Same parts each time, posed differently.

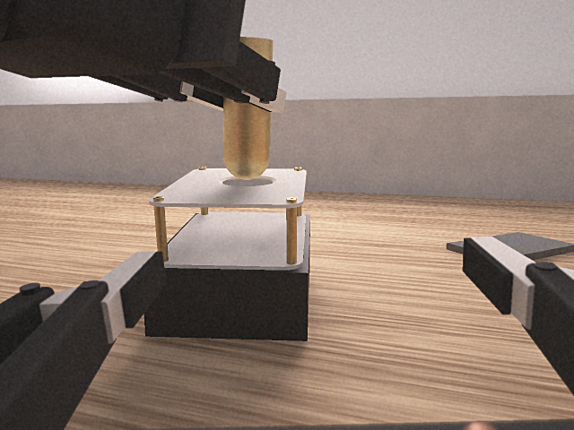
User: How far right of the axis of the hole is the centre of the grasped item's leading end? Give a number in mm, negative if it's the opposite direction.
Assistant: -0.9

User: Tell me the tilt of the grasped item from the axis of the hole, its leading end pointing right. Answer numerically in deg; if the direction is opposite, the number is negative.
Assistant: -2.3
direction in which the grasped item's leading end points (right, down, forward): [-0.04, 0.96, 0.27]
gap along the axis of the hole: 2.3 mm

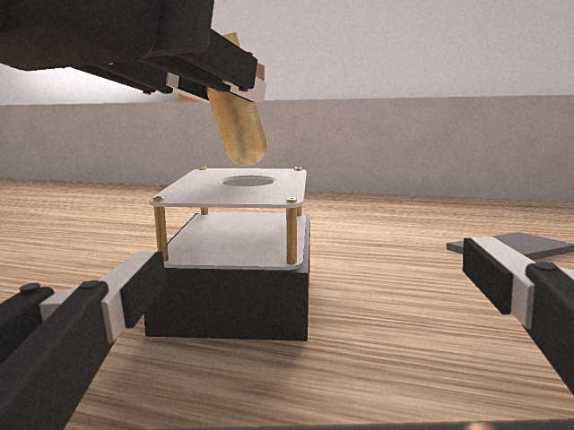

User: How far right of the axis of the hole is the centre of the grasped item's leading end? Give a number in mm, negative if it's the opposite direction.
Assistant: 2.4

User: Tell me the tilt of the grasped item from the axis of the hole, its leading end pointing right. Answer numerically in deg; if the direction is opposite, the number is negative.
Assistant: 14.9
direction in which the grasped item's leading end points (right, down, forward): [0.25, 0.90, 0.35]
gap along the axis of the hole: 7.2 mm

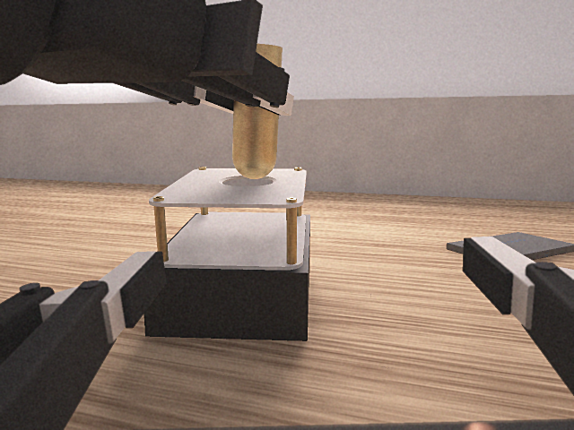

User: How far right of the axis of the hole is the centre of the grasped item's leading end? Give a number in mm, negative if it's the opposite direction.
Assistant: 3.3

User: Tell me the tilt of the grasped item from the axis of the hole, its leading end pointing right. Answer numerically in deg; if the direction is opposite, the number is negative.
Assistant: -3.6
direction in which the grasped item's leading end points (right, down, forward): [-0.06, 0.97, 0.24]
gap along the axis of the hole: 0.3 mm

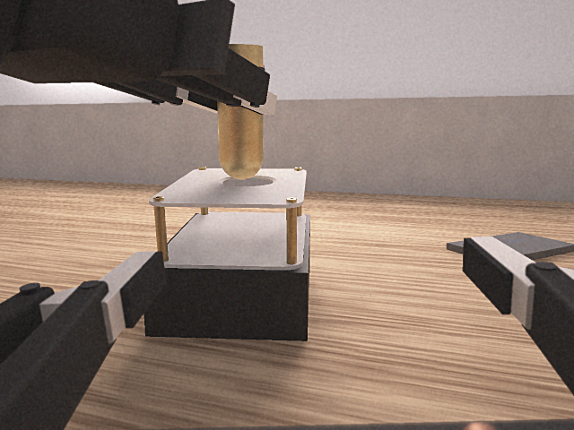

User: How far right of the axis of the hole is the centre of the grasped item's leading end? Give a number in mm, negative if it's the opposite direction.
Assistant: -3.6

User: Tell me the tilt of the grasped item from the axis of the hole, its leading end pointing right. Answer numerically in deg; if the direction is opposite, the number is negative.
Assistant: -0.6
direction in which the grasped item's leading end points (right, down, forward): [-0.01, 0.96, 0.27]
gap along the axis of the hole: 0.2 mm

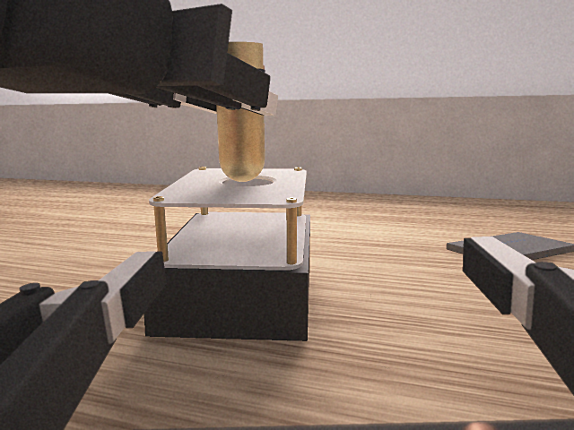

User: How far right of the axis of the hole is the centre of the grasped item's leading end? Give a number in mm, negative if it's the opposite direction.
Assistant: -3.0

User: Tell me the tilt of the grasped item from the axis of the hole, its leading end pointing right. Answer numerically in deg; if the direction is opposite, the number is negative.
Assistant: 0.2
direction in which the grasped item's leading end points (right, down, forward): [0.00, 0.96, 0.27]
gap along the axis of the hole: 0.4 mm

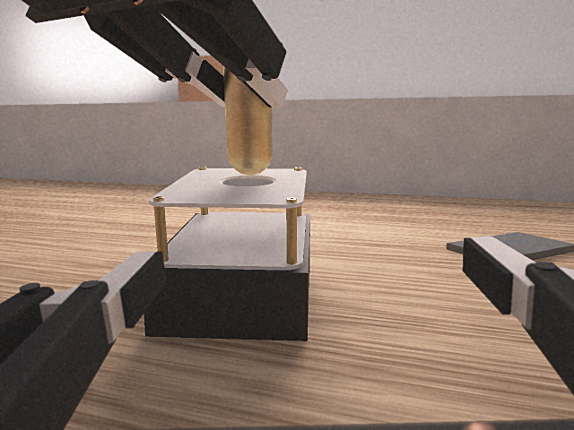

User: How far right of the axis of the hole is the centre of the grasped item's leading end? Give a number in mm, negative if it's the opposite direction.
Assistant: 1.6

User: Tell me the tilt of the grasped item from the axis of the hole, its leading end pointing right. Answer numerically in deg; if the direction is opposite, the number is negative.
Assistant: 0.3
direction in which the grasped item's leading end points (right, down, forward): [0.01, 0.96, 0.28]
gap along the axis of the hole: 3.8 mm

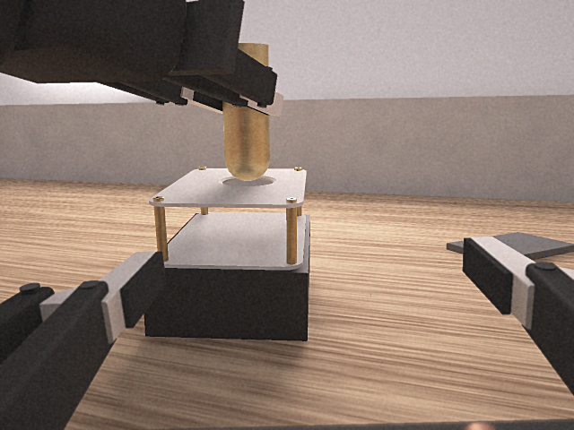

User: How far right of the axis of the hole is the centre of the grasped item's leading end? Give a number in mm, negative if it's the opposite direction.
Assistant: 0.0

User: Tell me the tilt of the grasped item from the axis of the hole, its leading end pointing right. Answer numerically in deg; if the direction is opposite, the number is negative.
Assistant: 0.0
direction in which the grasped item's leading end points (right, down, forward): [0.00, 0.96, 0.26]
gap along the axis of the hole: 0.1 mm

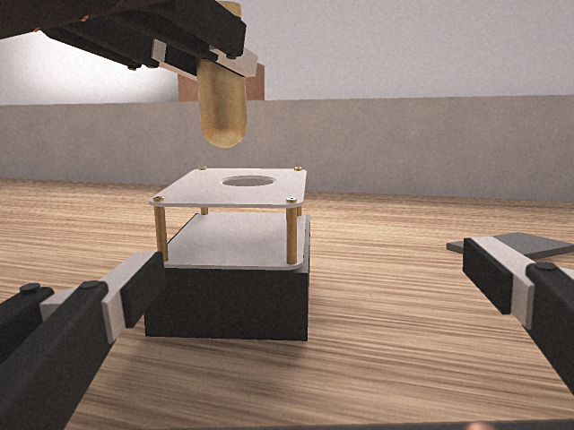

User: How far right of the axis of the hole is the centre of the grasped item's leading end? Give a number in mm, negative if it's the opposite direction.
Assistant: -12.1

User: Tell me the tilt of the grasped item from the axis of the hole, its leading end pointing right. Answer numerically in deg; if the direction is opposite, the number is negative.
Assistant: 1.5
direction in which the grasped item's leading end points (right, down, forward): [0.03, 0.97, 0.23]
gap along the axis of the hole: 19.7 mm
